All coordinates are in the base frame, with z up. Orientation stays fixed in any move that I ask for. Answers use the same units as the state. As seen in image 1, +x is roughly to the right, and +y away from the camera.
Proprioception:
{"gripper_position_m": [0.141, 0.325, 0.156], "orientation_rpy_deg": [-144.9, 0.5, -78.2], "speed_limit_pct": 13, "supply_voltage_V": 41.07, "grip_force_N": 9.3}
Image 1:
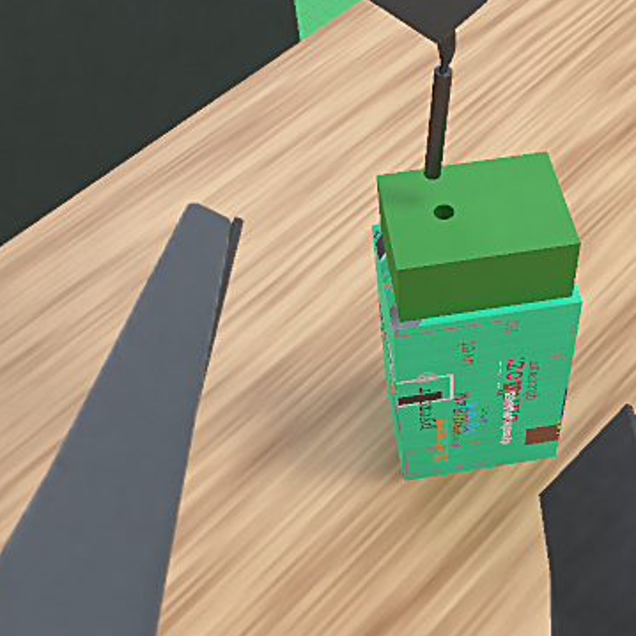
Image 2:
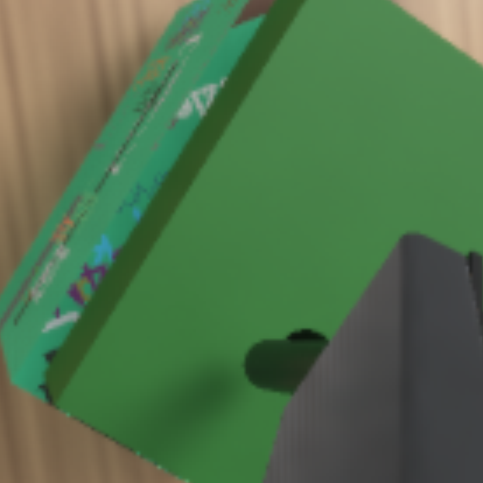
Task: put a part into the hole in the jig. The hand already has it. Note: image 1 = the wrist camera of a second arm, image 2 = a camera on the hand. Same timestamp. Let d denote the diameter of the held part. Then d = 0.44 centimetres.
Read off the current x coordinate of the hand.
0.141
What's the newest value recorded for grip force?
9.3 N
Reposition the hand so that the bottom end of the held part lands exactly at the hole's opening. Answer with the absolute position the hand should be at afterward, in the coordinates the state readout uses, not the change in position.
[0.143, 0.320, 0.147]
